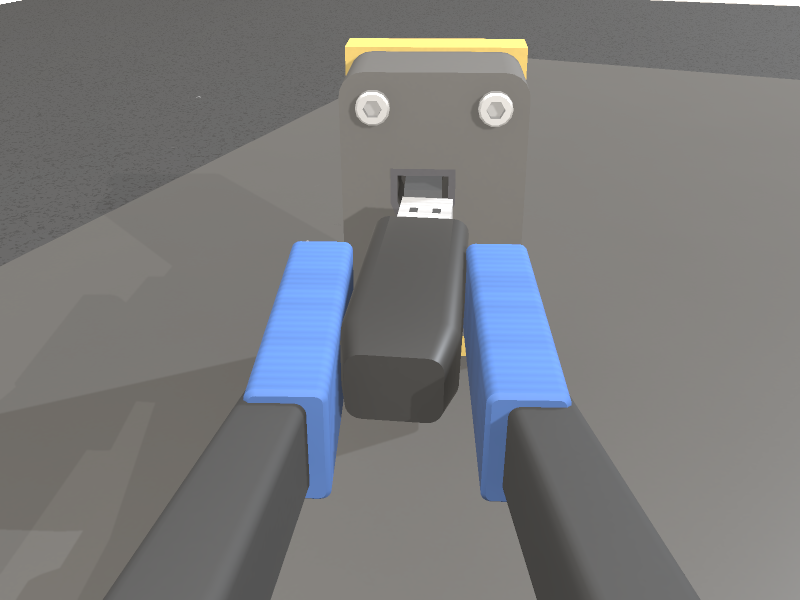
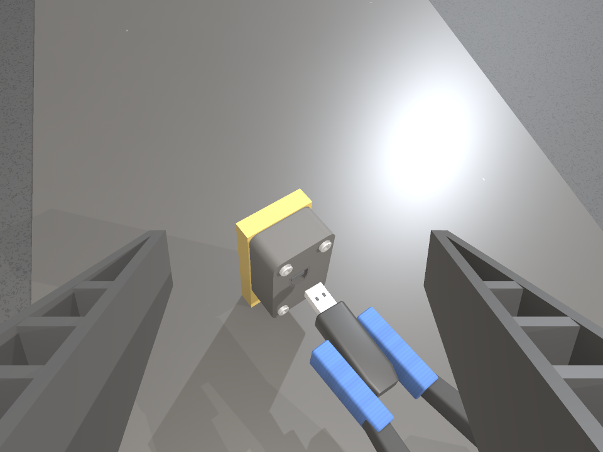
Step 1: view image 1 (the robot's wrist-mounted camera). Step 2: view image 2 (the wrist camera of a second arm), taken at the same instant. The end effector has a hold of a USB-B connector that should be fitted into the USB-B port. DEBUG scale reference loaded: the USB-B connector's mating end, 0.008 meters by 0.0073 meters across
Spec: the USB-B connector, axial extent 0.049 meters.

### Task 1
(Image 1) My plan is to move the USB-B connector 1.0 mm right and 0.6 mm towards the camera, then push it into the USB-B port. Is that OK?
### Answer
Not yet. That move goes the wrong way. Swing the USB-B connector's back end 3 degrees right, pivoting on its leading end. Move the USB-B connector 1.0 mm left and 0.6 mm towards the camera. Then slide it straight in.
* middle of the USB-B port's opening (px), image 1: (422, 197)
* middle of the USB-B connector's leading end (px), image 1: (427, 218)
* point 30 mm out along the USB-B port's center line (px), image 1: (416, 275)
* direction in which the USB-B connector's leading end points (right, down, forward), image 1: [0.10, -0.45, 0.89]
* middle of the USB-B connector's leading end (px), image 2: (311, 290)
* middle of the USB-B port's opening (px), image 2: (299, 277)
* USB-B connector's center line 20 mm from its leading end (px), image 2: (340, 328)
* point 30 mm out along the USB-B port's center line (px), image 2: (344, 332)
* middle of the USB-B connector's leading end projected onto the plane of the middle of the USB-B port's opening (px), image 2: (301, 277)
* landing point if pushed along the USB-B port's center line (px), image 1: (428, 201)
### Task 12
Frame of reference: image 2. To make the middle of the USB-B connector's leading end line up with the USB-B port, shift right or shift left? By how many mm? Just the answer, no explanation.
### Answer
left, 0.7 mm
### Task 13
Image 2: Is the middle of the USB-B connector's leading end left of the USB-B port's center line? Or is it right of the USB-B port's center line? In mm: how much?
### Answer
right, 0.7 mm
